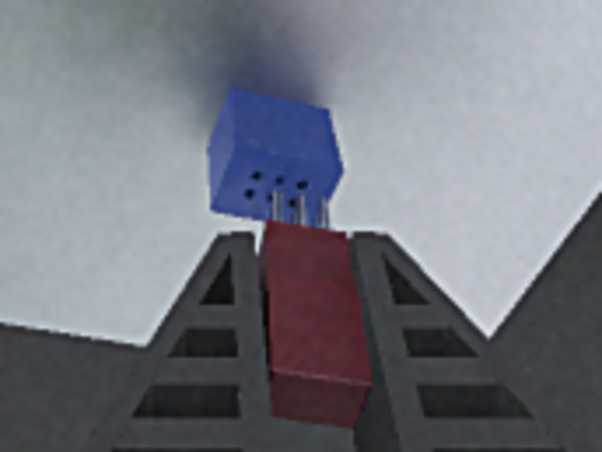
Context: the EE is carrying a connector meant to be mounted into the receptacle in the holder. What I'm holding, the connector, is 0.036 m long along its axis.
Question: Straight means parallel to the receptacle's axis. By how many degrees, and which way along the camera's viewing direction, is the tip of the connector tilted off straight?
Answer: 7° away from the camera

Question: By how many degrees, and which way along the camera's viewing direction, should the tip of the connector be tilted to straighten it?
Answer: 7° toward the camera

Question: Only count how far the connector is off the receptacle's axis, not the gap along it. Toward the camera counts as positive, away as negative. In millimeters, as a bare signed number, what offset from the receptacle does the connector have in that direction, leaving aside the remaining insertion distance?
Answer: -3

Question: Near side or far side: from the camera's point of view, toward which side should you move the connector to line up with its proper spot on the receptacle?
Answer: Near side

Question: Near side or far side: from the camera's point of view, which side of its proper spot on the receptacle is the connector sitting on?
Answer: Far side

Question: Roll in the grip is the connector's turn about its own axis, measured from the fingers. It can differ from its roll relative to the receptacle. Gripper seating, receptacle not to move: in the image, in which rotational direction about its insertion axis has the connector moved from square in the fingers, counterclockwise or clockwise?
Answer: Clockwise

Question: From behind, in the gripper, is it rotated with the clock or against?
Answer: with

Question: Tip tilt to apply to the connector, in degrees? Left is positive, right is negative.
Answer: +3°

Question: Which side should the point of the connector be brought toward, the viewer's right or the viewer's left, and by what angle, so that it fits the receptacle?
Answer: The viewer's left, 3°

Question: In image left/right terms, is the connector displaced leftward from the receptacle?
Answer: No

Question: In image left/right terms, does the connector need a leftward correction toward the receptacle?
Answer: Yes

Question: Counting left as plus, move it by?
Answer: 3 mm
